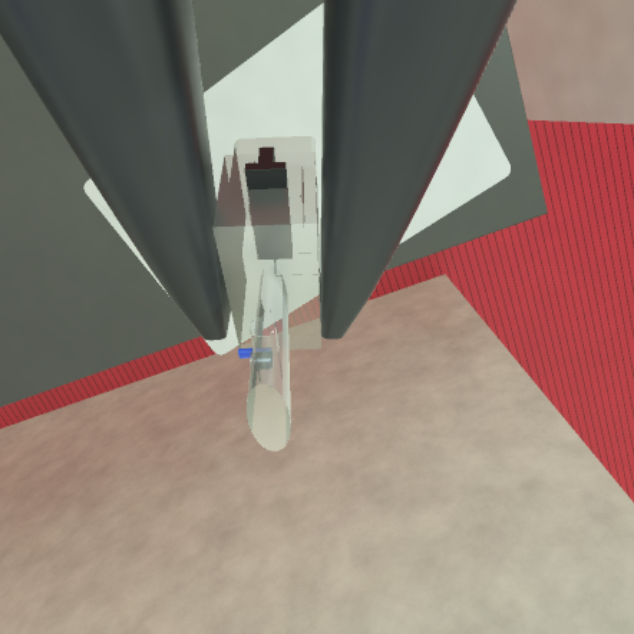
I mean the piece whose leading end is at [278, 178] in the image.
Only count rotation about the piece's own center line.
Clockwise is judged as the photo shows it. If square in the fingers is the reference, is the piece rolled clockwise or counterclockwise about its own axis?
counterclockwise
